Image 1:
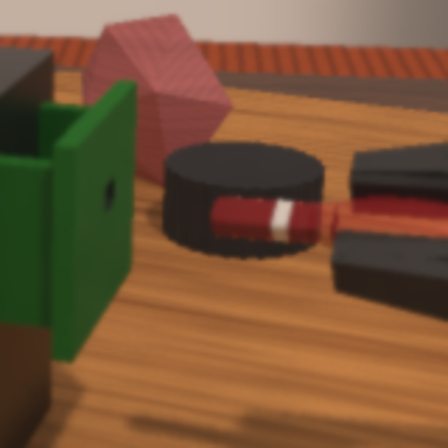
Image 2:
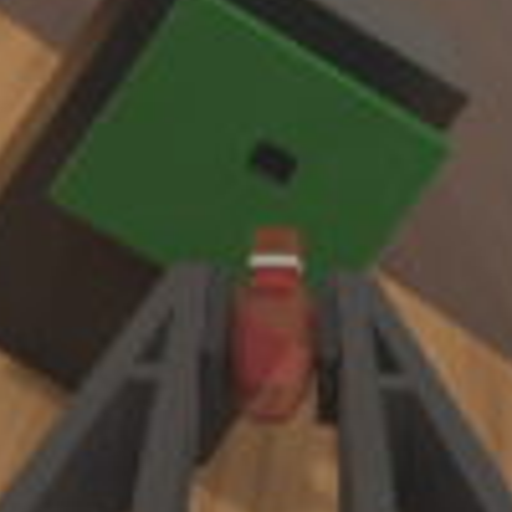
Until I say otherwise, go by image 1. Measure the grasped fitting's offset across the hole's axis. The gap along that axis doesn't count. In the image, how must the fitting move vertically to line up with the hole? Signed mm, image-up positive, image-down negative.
+1.3 mm

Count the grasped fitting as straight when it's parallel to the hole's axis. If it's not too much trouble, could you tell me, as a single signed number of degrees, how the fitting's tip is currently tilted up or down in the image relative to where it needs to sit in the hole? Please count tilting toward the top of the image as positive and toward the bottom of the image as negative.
-1.5°

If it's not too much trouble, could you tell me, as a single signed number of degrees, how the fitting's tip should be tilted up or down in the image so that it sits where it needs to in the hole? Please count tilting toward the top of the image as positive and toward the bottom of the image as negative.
+1.5°

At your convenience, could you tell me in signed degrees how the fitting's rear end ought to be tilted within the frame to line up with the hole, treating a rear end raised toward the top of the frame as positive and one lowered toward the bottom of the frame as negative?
-1.5°

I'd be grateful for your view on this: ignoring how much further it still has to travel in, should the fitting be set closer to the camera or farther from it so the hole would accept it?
closer

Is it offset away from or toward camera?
Away

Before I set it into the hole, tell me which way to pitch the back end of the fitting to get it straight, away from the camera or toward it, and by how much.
Away from the camera by 6.4°
